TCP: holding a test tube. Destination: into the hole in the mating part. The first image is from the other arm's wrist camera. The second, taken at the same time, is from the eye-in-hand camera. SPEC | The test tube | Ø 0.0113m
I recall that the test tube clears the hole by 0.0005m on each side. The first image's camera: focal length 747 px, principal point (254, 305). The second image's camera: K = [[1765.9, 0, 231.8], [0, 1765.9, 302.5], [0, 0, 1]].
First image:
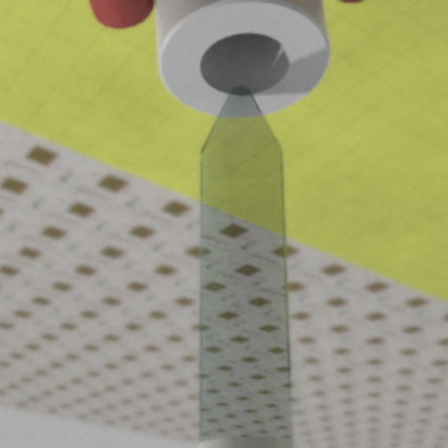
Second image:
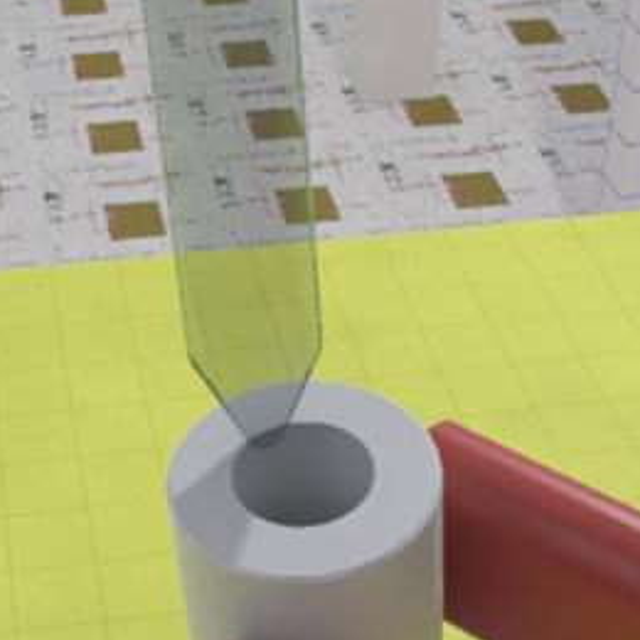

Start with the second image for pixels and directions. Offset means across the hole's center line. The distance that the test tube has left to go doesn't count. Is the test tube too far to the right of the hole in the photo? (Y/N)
N
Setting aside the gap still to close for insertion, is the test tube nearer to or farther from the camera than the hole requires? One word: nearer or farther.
farther
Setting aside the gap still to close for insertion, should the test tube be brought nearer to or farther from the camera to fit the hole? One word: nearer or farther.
nearer
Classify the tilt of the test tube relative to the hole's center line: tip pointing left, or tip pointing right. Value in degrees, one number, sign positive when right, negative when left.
0.1
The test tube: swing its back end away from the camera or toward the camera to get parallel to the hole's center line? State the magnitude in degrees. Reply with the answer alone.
5.5 degrees toward
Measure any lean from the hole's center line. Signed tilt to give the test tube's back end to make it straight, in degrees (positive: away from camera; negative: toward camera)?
-5.5°
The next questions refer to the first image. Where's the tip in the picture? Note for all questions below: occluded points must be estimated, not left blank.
(240, 92)
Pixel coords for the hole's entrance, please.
(244, 65)
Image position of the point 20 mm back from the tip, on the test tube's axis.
(242, 220)
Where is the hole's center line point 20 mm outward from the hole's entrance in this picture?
(258, 192)
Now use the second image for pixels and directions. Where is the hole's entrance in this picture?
(302, 472)
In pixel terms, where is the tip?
(264, 439)
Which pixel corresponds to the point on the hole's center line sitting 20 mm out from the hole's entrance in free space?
(287, 294)
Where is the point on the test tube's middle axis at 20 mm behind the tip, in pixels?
(244, 247)
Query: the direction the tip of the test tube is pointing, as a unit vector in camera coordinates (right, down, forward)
[0.09, 0.81, 0.58]
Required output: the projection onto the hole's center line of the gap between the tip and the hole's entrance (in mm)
0
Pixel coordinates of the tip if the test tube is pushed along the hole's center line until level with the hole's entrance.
(264, 441)
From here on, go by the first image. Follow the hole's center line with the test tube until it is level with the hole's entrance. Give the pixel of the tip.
(240, 90)
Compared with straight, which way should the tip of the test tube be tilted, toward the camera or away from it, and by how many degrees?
Away from the camera, 3.8°
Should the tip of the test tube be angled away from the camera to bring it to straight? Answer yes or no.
yes
